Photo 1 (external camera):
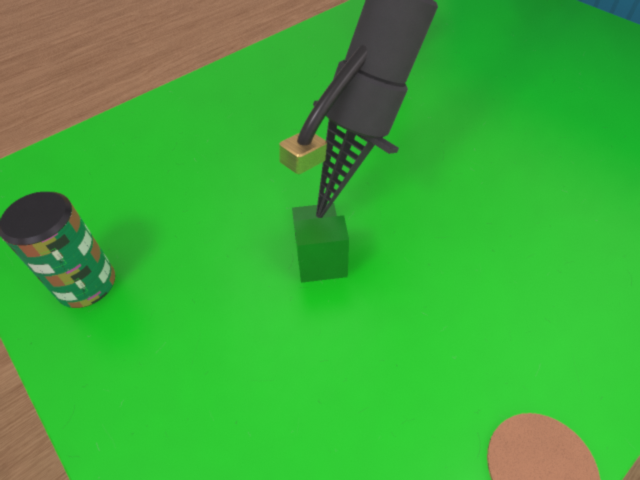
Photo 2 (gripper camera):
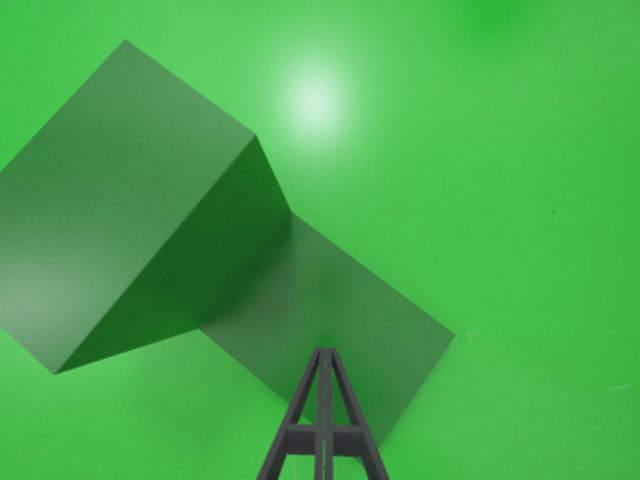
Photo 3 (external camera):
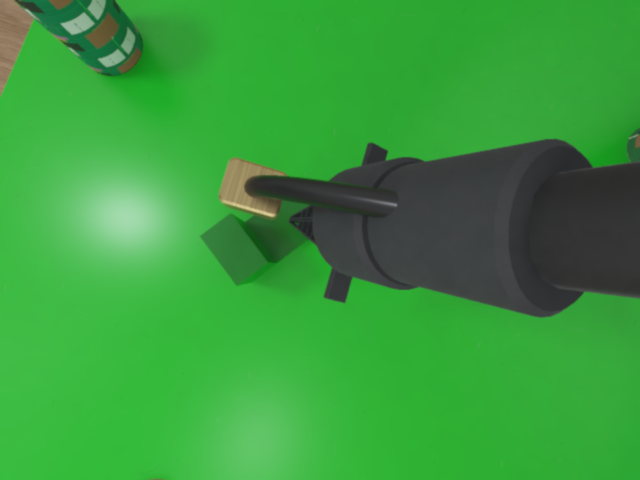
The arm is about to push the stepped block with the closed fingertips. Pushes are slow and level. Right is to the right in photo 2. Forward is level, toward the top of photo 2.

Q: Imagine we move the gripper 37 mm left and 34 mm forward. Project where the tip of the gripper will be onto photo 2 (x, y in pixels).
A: [207, 240]

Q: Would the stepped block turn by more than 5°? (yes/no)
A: no

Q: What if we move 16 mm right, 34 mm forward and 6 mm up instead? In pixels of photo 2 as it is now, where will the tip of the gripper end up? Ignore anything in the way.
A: [381, 237]
